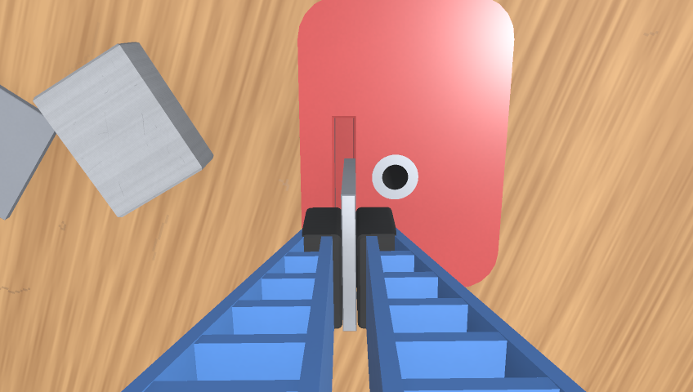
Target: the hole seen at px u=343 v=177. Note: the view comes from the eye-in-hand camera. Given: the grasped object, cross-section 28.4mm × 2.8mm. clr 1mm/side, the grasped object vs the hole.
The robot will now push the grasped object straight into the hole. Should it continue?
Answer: Not yet. Swing the grasped object's back end 2° to the far side, pivoting on its leading end. Shift the grasped object 1.7 mm left and 8.4 mm to the near side. Then push it straight in.
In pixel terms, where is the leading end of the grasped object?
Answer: [350, 212]
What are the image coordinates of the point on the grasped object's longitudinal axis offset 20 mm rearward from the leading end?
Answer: [349, 237]
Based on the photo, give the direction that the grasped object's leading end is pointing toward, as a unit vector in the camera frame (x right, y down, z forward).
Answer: [0.01, -0.25, 0.97]
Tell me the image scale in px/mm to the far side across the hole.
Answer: 3.8
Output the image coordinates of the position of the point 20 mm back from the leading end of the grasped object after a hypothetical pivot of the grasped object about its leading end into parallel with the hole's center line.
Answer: [350, 240]
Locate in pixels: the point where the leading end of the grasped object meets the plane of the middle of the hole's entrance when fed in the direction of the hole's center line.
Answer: [350, 208]
